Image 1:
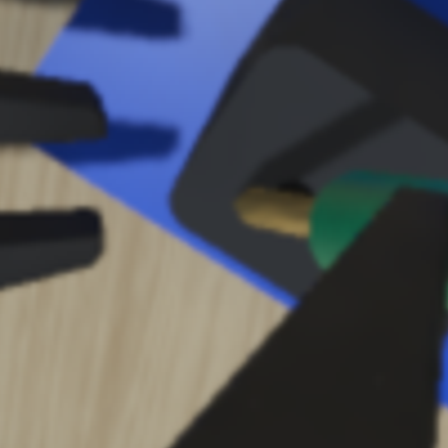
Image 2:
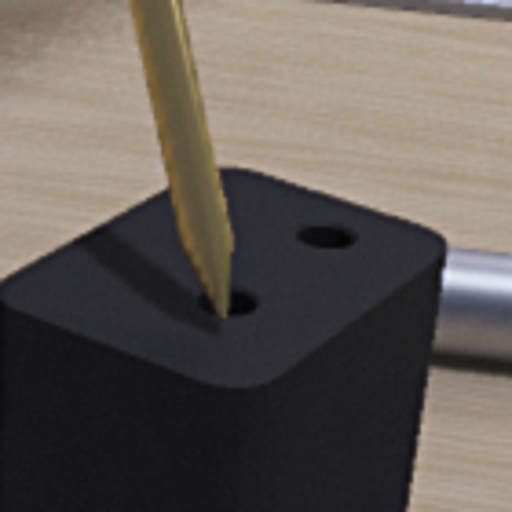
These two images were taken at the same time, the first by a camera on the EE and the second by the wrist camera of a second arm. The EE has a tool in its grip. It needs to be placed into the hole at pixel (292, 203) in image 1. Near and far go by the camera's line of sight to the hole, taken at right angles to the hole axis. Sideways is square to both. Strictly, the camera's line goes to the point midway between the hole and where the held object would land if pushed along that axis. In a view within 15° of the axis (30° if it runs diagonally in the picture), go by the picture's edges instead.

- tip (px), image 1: [235, 202]
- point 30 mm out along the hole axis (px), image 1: [262, 294]
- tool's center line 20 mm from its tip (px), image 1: [292, 213]
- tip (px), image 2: [223, 318]
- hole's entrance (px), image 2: [226, 299]
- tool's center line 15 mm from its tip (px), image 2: [189, 161]
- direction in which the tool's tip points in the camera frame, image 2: [0.21, 0.98, 0.04]
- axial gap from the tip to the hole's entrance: 2 mm
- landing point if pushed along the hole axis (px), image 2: [221, 336]
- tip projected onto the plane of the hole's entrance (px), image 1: [237, 197]
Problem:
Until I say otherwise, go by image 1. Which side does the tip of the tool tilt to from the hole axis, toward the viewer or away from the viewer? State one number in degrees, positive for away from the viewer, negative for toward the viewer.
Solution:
26
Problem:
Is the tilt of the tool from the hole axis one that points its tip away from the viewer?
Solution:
yes
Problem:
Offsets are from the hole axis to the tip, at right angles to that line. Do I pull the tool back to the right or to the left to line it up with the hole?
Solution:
right
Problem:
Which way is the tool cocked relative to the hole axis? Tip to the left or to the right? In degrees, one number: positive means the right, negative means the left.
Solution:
-22
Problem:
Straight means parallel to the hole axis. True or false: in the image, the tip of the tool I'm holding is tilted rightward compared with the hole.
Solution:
False
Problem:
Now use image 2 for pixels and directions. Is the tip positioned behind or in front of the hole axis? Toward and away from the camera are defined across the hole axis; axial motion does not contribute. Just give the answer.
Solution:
in front
